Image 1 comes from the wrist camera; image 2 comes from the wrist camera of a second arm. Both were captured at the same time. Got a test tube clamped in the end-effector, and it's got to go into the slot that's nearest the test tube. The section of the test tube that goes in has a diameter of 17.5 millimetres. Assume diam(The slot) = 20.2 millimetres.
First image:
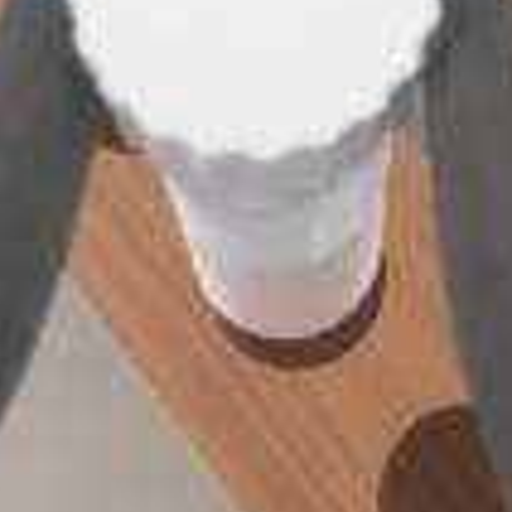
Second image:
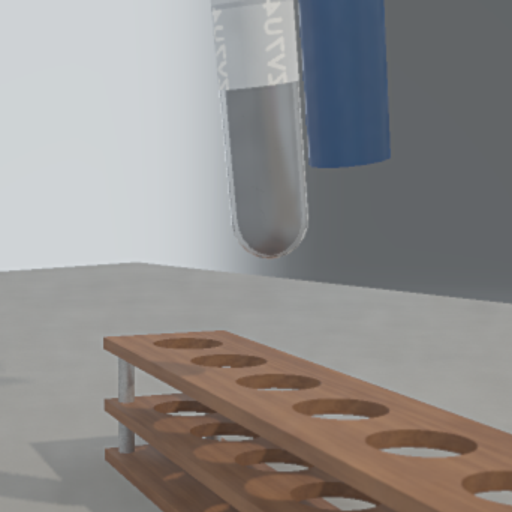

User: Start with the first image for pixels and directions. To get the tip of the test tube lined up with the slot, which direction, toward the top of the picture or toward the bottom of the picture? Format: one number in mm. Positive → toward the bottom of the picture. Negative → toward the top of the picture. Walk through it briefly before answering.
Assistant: Leading end at (288, 259), slot at (296, 274)
Gap along the axis ≈ 29.2 mm
Pushed straight in, it lands at (315, 279)
Its miss has a component of 4.8 px toward the bottom of the picture
Scale that way ≈ 9.36 px/mm
Offset = 4.8 / 9.36 = 0.5 mm
=> -0.5
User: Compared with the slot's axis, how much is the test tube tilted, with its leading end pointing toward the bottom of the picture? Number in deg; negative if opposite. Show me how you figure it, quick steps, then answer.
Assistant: Leading end at (288, 259)
50 mm back along its center line: (270, 109)
If it were straight, that would be at (218, 205)
The difference has a component of 96.3 px toward the top of the picture
At about 14.24 px/mm, that's 96.3 / 14.24 = 6.8 mm
Its back end leans asin(6.8 / 50) = 8° that way, so its leading end points toward the bottom of the picture
=> 8
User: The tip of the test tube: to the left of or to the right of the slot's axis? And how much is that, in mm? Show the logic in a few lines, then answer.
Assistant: Leading end at (288, 259), slot at (296, 274)
Gap along the axis ≈ 29.2 mm
Pushed straight in, it lands at (315, 279)
Its miss has a component of 18.9 px right
Scale that way ≈ 8.9 px/mm
Offset = 18.9 / 8.9 = 2.1 mm
=> Right, 2.1 mm
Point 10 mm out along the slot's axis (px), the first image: (287, 268)
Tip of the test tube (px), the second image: (272, 257)
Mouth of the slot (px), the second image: (278, 382)
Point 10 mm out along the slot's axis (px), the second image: (279, 340)
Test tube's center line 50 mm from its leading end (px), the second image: (254, 29)
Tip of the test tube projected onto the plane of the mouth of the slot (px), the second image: (270, 381)
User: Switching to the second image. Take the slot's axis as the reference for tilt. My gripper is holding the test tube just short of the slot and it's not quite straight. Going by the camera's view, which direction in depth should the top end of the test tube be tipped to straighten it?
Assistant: Away from the camera
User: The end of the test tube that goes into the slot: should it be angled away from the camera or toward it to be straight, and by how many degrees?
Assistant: Toward the camera, 7°
